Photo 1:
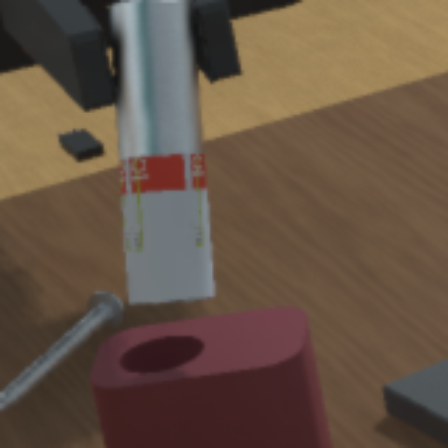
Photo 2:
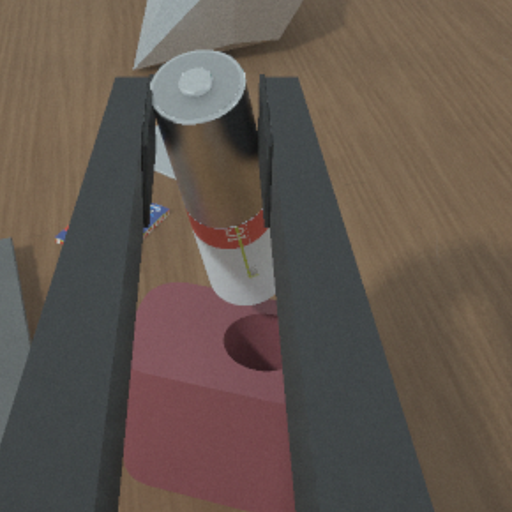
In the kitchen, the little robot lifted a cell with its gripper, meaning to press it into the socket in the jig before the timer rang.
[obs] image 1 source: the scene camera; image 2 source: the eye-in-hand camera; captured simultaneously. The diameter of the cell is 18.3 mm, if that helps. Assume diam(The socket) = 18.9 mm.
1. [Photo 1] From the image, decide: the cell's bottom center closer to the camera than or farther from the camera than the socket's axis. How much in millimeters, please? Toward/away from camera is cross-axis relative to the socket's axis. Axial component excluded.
closer, 6.9 mm
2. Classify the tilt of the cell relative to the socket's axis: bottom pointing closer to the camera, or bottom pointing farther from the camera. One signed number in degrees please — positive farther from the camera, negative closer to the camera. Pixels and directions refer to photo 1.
-22
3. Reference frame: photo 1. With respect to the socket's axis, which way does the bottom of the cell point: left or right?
left
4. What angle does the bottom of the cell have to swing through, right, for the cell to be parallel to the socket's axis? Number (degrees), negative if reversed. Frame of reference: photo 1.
+8
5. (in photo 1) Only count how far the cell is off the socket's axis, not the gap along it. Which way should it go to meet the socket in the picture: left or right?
Left
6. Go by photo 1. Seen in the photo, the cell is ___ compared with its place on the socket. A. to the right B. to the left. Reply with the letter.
A
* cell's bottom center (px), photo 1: (171,302)
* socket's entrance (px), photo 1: (161,354)
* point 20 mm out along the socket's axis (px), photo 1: (143,270)
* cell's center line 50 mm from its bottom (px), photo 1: (155,71)
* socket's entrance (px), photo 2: (264,341)
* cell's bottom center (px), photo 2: (247,270)
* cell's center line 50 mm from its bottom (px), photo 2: (210,135)
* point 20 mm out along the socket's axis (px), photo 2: (266,269)
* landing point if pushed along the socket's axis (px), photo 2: (246,319)
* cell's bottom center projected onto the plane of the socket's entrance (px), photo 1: (184,361)
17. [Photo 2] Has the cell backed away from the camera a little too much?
Yes
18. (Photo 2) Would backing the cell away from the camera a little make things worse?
Yes
